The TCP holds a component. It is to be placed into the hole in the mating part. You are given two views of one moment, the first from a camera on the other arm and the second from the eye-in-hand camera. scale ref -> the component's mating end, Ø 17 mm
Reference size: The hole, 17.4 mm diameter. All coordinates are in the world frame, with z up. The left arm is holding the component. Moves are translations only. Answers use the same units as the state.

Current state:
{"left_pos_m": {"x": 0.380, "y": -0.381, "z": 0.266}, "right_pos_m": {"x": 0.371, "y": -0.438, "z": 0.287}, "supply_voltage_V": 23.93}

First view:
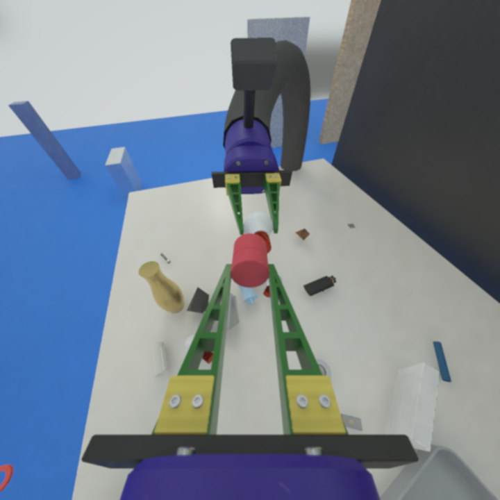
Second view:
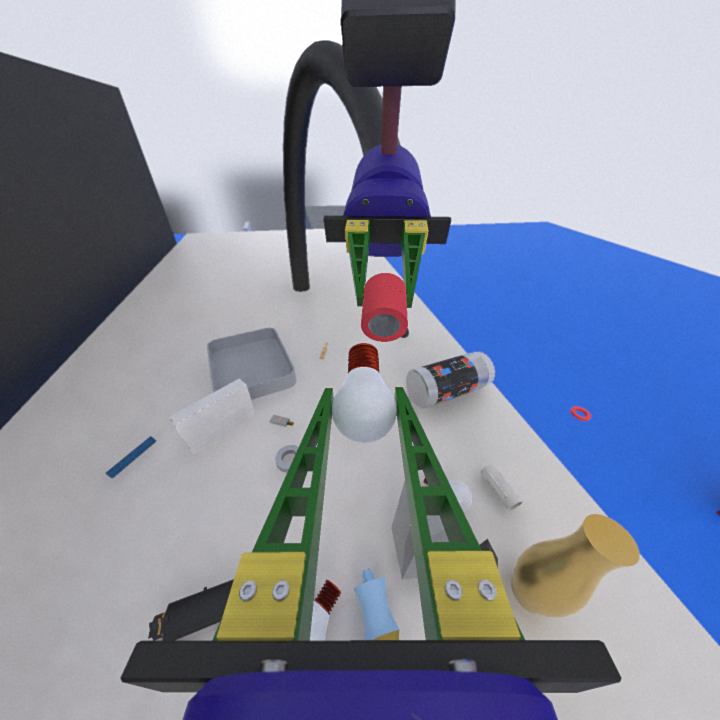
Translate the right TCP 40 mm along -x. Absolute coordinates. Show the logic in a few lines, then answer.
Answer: Now at {"x": 0.371, "y": -0.438, "z": 0.287}
Move by {"x": -0.040, "y": 0.000, "z": 0.000}
x: 0.371 - 0.040 = 0.331
y: -0.438 + 0.000 = -0.438
z: 0.287 + 0.000 = 0.287
So: {"x": 0.331, "y": -0.438, "z": 0.287}
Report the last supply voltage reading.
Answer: 23.93 V
